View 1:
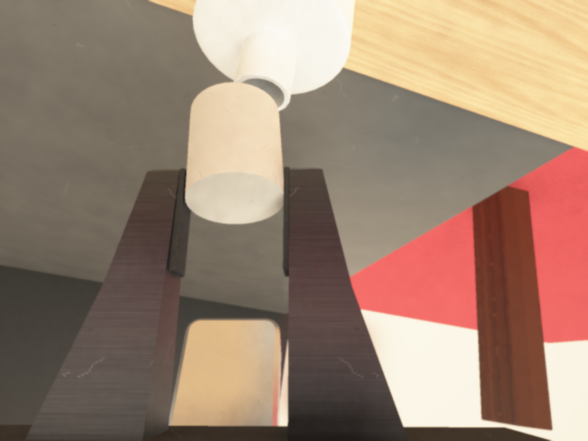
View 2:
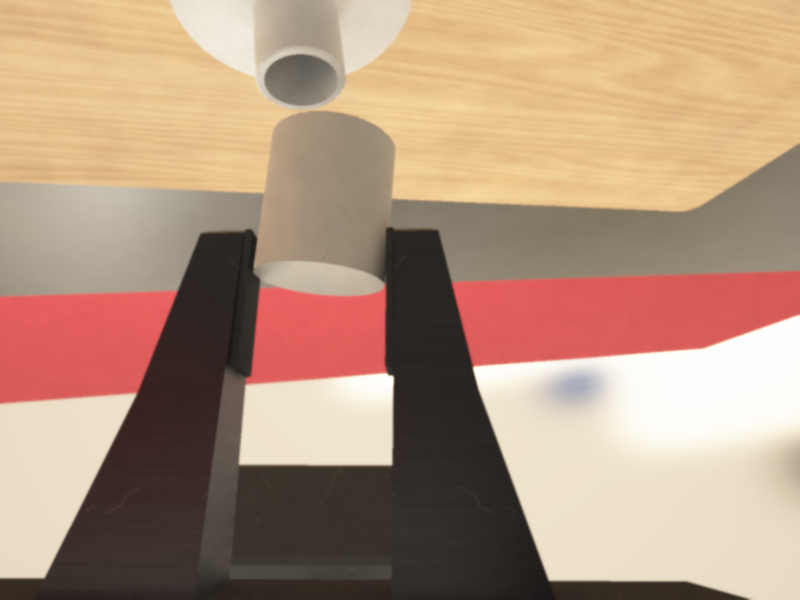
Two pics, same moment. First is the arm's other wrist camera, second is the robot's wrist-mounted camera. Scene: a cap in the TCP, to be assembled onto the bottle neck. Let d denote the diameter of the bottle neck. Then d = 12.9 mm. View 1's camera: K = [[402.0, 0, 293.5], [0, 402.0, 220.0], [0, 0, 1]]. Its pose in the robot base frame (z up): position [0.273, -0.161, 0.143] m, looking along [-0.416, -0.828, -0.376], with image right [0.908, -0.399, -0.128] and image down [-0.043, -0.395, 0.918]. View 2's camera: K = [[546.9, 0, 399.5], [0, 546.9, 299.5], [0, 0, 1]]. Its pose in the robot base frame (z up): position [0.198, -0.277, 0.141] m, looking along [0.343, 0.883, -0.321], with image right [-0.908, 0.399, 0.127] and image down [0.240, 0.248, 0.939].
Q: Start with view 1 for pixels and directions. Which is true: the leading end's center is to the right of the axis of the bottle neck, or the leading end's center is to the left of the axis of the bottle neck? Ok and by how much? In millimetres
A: left, 4.4 mm

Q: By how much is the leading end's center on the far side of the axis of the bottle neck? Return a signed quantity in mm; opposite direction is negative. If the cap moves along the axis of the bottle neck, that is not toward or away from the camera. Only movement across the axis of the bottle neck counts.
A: -2.7

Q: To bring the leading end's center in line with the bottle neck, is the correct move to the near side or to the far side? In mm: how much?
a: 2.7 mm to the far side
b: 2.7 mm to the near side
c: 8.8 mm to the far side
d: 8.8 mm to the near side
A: a

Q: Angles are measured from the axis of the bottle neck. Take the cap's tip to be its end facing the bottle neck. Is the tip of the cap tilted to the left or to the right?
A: The tip is tilted to the left.

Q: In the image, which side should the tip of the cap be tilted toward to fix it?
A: Right

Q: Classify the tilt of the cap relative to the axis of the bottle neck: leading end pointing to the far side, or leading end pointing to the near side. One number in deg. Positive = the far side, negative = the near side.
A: 9

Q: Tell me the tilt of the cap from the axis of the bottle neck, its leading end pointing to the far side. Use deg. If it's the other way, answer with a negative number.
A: 9
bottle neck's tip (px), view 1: (261, 95)
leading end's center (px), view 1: (235, 115)
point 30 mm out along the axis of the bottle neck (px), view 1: (236, 218)
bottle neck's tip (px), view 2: (301, 81)
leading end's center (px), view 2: (334, 143)
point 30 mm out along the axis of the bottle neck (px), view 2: (317, 272)
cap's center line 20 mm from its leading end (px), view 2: (320, 275)
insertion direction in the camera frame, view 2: [-0.13, -0.94, 0.32]
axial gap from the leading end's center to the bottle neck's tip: 8.6 mm
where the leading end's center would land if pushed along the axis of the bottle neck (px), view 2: (329, 95)
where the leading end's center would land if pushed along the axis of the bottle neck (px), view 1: (242, 82)
